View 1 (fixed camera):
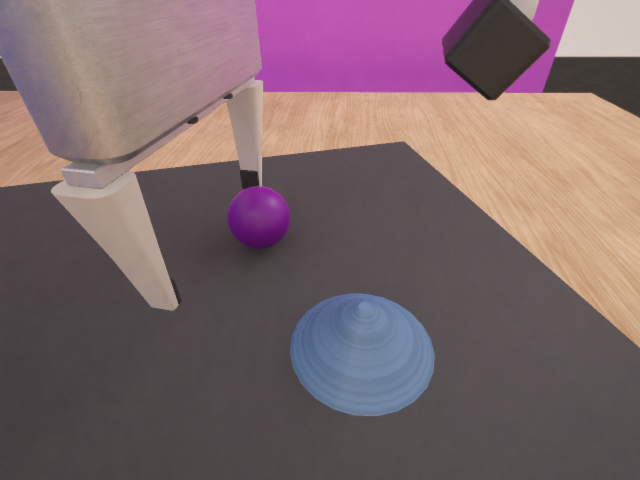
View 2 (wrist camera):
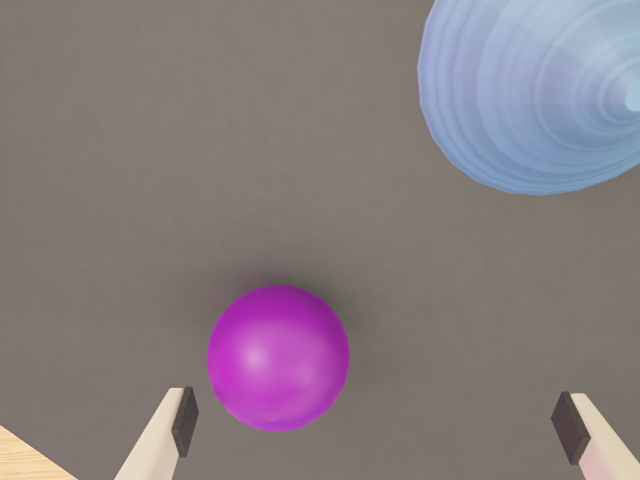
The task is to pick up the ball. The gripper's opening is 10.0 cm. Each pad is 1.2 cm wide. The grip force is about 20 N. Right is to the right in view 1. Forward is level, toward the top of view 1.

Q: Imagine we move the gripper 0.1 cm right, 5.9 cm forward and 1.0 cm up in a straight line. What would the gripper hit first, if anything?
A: Nothing
